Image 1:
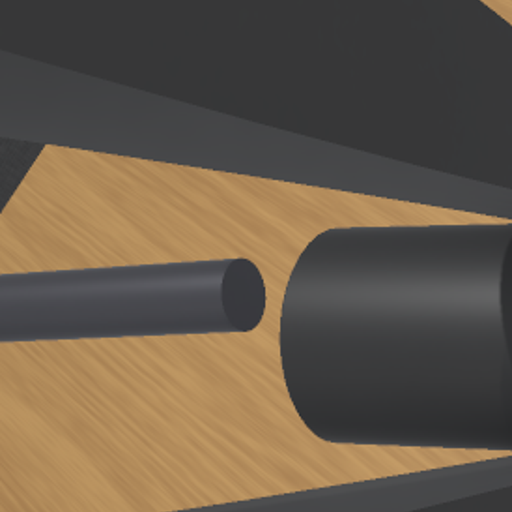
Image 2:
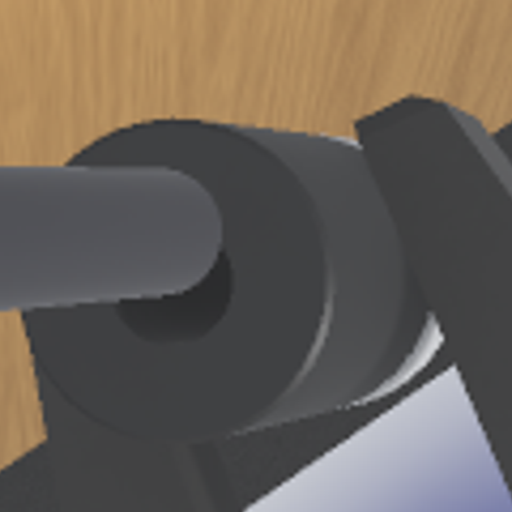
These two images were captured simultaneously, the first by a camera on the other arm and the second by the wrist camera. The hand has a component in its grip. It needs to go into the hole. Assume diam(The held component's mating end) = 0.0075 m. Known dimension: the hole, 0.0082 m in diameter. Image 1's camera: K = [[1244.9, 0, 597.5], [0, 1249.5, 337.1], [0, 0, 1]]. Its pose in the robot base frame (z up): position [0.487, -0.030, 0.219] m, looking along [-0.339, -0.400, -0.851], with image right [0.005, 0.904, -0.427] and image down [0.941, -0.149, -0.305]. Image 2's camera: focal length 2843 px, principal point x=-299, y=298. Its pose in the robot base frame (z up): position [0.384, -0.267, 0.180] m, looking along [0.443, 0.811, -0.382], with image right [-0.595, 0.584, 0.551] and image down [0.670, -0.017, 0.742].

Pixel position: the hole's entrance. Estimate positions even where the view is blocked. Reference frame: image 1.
x=338, y=335
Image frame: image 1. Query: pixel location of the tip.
x=244, y=294
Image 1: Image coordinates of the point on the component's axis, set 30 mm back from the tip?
x=16, y=307
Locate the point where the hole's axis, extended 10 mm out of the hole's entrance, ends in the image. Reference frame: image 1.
x=251, y=334
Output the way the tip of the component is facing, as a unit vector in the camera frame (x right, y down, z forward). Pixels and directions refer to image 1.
[0.94, -0.03, -0.34]
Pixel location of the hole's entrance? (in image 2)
x=170, y=282
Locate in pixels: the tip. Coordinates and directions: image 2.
x=160, y=232
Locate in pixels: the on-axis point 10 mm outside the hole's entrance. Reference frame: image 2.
x=123, y=284
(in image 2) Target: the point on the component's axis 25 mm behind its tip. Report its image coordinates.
x=2, y=238
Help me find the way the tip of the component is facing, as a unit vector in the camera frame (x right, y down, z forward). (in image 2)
[0.47, -0.03, 0.88]
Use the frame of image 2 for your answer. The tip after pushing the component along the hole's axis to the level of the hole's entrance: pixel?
x=215, y=231
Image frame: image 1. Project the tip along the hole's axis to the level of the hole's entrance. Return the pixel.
x=347, y=294
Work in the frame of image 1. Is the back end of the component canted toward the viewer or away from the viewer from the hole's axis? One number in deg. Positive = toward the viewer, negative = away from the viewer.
0
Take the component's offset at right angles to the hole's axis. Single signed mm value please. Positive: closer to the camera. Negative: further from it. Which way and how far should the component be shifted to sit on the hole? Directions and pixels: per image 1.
1.7
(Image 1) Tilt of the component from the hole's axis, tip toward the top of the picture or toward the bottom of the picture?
up
